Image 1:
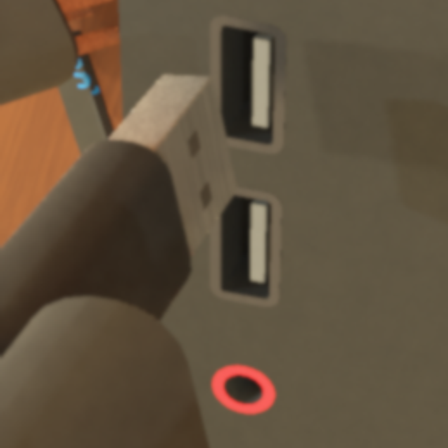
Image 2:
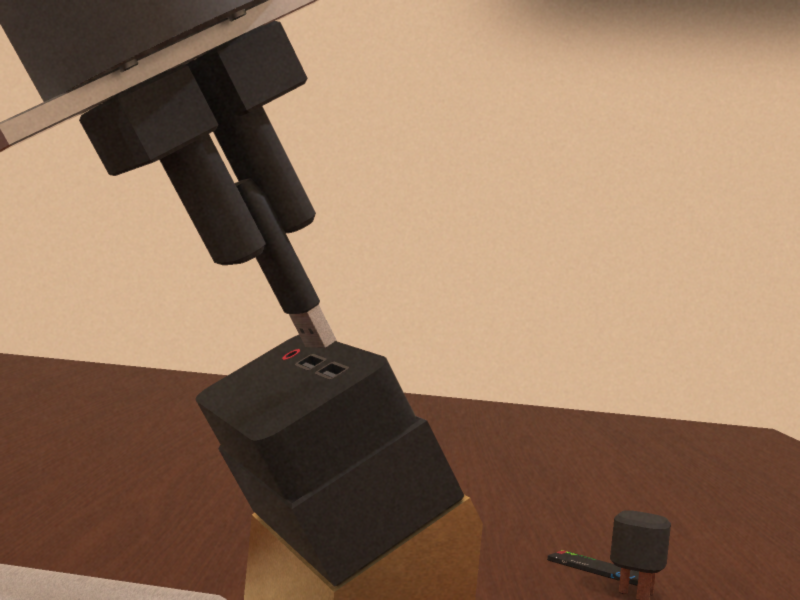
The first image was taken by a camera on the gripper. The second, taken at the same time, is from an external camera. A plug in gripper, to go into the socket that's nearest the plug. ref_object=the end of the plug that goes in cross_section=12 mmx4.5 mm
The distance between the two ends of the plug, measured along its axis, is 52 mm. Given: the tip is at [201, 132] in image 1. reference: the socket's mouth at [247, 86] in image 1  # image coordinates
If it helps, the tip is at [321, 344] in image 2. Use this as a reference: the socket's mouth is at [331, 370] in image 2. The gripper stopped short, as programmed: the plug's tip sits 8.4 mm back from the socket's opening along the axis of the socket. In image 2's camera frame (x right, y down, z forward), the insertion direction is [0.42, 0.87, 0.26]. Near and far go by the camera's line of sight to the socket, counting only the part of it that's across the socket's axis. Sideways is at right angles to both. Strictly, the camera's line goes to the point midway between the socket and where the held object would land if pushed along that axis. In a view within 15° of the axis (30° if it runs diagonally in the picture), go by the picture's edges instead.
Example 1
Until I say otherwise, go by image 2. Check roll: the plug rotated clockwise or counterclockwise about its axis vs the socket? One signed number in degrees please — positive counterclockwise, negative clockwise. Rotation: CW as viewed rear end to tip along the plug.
11
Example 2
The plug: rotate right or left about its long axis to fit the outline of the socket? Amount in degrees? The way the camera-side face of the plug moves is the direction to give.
11° left
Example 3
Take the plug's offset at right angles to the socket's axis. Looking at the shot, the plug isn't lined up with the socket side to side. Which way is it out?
Right
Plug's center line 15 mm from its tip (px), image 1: [123, 234]
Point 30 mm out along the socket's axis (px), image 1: [95, 289]
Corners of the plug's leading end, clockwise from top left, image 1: [162, 73], [214, 75], [238, 190], [189, 188]
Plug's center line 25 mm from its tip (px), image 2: [281, 267]
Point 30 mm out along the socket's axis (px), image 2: [284, 279]
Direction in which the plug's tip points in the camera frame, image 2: [0.42, 0.87, 0.26]
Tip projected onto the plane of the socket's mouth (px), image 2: [334, 369]
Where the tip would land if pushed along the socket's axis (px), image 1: [238, 83]
